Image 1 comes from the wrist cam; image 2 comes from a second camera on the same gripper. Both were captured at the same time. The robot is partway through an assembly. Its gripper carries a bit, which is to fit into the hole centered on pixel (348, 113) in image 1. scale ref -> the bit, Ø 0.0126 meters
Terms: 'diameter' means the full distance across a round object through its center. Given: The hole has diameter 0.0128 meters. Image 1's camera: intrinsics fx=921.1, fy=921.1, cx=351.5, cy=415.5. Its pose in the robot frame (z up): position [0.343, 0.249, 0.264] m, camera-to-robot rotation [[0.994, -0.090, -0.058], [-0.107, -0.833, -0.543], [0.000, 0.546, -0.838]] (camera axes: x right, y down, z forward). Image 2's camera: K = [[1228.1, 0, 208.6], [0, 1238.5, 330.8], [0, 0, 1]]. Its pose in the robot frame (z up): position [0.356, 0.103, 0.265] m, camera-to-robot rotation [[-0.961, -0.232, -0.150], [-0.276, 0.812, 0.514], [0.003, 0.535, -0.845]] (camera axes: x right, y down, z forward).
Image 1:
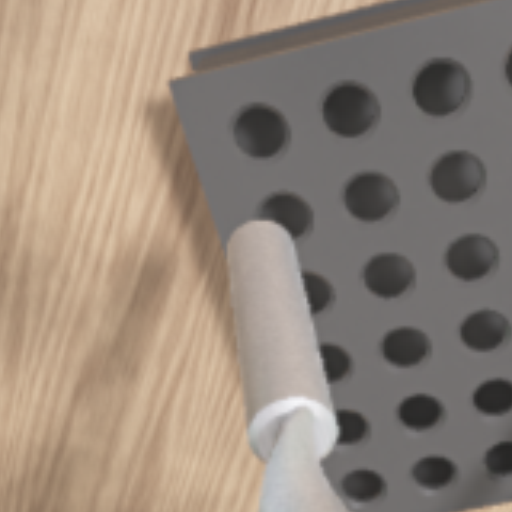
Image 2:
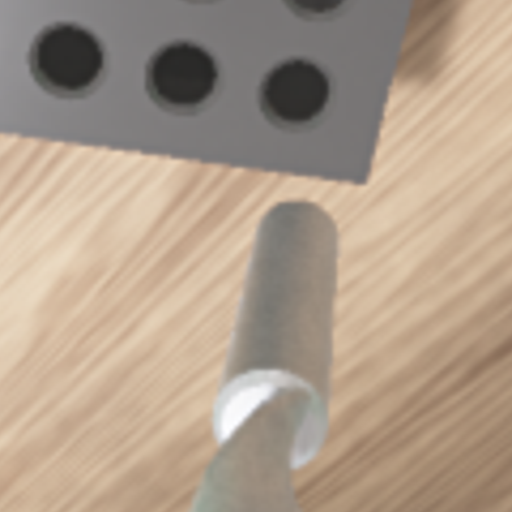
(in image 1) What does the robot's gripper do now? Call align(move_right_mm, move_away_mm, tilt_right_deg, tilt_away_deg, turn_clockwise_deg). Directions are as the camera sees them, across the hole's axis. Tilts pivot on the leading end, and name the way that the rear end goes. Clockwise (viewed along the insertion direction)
align(15.2, -9.4, -10, -3, 0)
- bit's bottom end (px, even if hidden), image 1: [260, 248]
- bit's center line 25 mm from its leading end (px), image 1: [272, 317]
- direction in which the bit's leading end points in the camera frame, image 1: [-0.16, -0.60, 0.78]
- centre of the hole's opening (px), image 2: [184, 78]
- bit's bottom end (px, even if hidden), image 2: [297, 236]
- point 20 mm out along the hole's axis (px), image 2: [182, 118]
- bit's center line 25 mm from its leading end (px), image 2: [287, 303]
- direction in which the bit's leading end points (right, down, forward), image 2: [0.12, -0.42, 0.90]
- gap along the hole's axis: 66 mm
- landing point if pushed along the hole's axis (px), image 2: [275, 75]
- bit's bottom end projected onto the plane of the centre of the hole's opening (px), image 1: [282, 143]
